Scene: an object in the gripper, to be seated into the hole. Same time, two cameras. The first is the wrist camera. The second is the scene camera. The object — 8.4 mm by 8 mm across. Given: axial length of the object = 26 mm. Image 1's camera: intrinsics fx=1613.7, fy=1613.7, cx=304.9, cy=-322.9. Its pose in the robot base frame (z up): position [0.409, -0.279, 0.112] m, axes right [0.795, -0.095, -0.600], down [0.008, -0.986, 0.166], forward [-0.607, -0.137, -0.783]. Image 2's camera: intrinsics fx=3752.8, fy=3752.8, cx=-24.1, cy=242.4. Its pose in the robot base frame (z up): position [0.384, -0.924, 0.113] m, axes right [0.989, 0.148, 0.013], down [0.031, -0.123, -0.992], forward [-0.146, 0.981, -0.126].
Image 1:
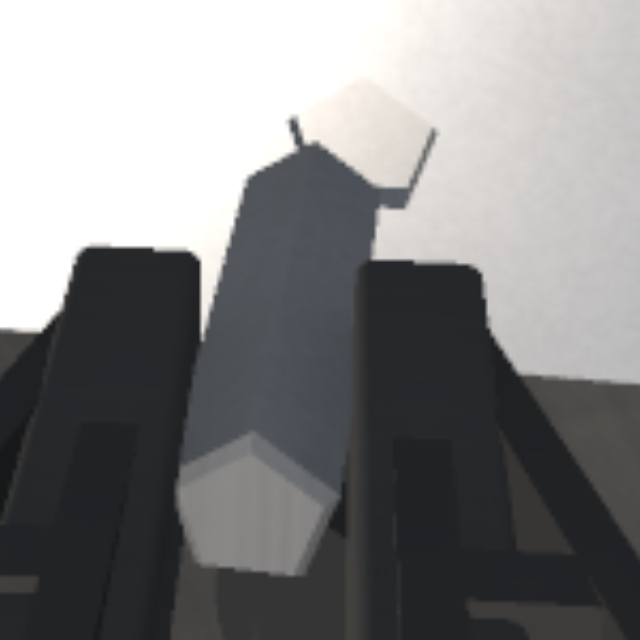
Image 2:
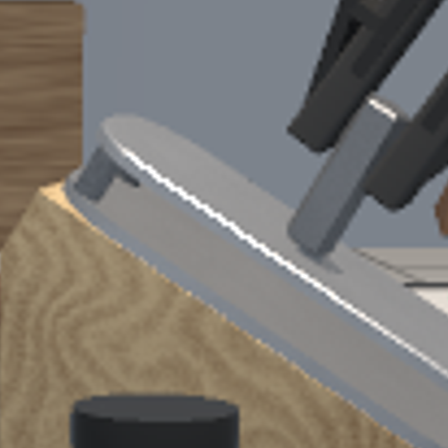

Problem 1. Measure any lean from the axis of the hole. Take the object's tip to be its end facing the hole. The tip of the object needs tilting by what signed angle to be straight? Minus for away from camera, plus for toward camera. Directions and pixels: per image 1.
-3°
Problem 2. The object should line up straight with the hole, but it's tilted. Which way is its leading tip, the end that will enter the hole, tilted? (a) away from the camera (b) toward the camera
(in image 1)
b
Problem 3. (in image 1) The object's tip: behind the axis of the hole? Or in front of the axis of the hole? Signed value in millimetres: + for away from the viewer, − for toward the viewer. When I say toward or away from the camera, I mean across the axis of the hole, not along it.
+3.1
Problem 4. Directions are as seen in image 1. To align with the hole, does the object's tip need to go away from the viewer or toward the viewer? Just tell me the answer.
toward
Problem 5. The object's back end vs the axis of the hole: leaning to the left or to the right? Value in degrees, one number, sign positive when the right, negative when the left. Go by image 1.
-1
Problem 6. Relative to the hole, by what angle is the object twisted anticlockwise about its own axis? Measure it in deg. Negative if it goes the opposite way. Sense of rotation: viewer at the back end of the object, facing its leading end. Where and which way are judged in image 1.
0
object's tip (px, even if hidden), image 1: (314, 197)
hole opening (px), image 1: (361, 148)
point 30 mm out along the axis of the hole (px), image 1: (321, 484)
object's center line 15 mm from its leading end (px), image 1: (281, 356)
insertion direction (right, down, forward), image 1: [0.10, -0.22, 0.97]
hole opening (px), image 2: (318, 258)
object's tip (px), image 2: (305, 243)
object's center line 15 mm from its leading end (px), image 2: (352, 165)
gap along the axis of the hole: 1.5 mm
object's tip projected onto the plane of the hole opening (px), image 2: (300, 251)
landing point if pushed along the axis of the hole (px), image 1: (316, 185)
